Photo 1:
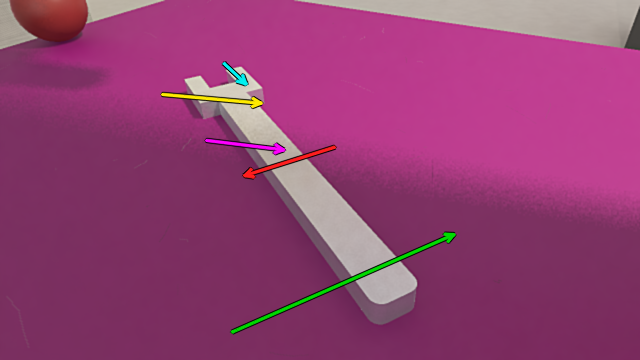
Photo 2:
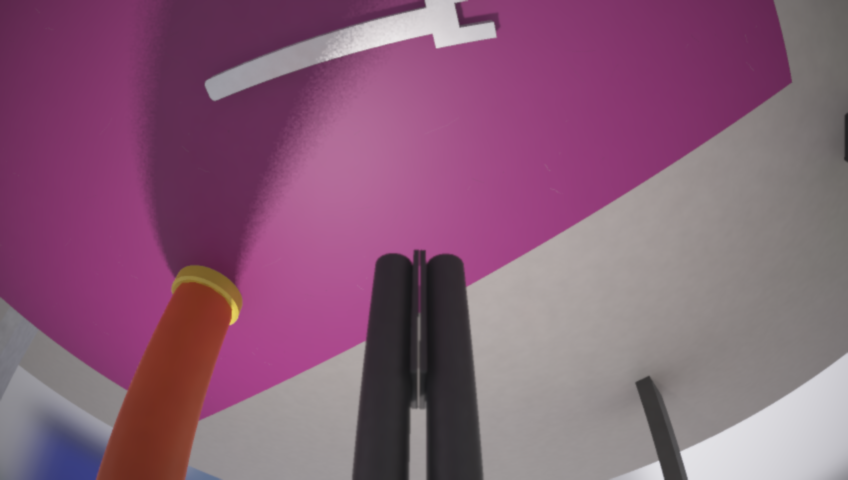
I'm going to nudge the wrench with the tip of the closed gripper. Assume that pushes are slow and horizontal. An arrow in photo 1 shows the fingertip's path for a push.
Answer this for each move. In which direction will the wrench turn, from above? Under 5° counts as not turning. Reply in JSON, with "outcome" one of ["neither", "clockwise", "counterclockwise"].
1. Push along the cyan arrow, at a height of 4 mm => {"outcome": "neither"}
